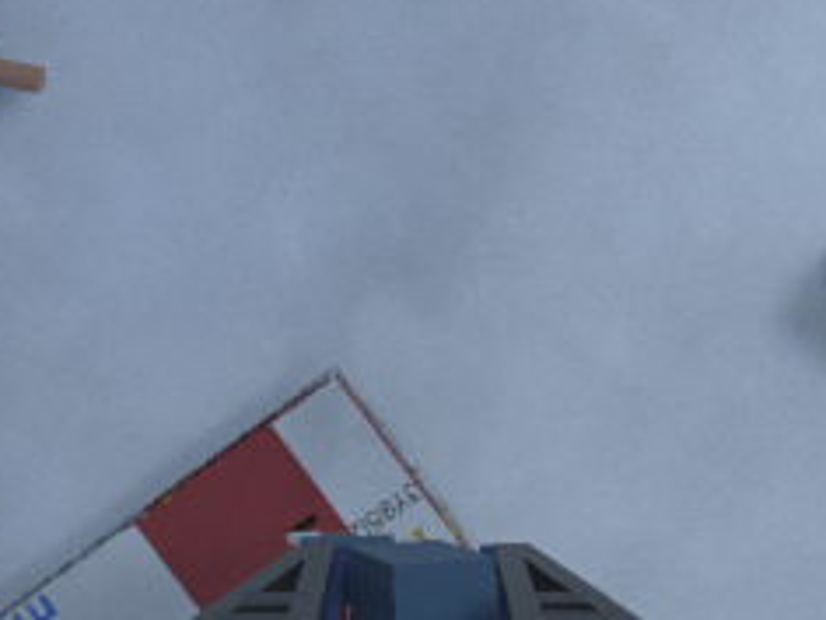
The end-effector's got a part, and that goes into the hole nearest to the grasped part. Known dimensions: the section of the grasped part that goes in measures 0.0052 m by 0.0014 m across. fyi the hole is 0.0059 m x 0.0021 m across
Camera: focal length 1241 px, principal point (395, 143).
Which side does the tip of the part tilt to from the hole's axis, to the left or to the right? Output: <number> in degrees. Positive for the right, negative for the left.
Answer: -14

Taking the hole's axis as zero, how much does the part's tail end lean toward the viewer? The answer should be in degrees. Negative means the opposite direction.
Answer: 18

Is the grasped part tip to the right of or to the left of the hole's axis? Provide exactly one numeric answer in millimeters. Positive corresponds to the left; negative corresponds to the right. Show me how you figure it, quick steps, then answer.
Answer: Tip at (301, 536), hole at (303, 526)
Gap along the axis ≈ 7.4 mm
Pushed straight in, it lands at (305, 522)
Its miss has a component of 0.2 px to the right
Scale that way ≈ 5.53 px/mm
Offset = 0.2 / 5.53 = 0.0 mm
So: 0.0

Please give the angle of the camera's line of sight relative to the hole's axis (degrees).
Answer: 20°

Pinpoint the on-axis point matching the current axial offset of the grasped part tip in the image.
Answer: (300, 540)
